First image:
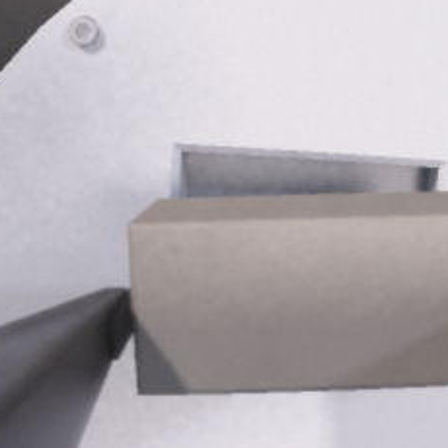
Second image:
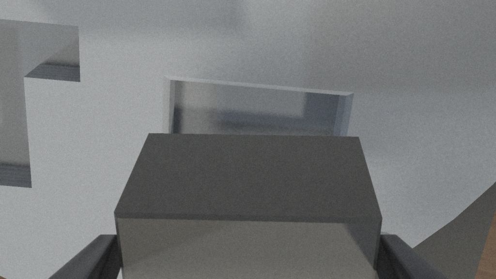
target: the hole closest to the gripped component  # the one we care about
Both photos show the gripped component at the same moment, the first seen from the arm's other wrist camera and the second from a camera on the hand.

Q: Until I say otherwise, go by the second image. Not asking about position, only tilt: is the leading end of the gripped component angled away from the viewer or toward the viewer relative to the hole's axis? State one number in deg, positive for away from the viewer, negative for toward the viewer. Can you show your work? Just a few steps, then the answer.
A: Leading end at [253, 175]
30 mm back along its center line: [248, 240]
If it were straight, that would be at [251, 234]
The difference has a component of 5.9 px away from the viewer
At about 3.56 px/mm, that's 5.9 / 3.56 = 1.7 mm
Its tail end leans asin(1.7 / 30) = 3° that way, so its leading end points toward the viewer
Answer: -3

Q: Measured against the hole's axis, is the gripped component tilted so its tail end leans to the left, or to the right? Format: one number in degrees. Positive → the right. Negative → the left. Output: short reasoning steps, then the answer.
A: Leading end at [253, 175]
30 mm back along its center line: [248, 240]
If it were straight, that would be at [251, 234]
The difference has a component of 2.9 px to the left
At about 4.21 px/mm, that's 2.9 / 4.21 = 0.7 mm
Its tail end leans asin(0.7 / 30) = 1° that way, so its leading end points to the right
Answer: -1

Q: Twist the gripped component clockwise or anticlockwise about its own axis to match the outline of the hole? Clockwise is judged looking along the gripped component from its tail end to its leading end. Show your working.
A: Across its leading end, its midline runs from [156, 173] to [350, 177]
Matched to the hole, that would run from [156, 166] to [349, 184]
So it's rolled about 5° anticlockwise
Answer: Clockwise
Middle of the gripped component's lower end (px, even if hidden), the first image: [309, 263]
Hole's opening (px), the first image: [306, 223]
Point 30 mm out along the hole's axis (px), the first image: [308, 250]
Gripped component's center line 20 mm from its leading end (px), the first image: [314, 283]
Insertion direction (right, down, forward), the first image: [0.00, -0.21, 0.98]
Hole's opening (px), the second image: [254, 129]
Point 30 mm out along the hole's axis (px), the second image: [253, 169]
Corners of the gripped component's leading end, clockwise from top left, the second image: [152, 134], [354, 138], [347, 214], [159, 210]
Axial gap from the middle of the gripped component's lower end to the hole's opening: 36.4 mm
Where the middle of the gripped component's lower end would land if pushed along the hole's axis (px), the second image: [254, 126]
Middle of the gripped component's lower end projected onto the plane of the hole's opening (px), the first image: [307, 228]
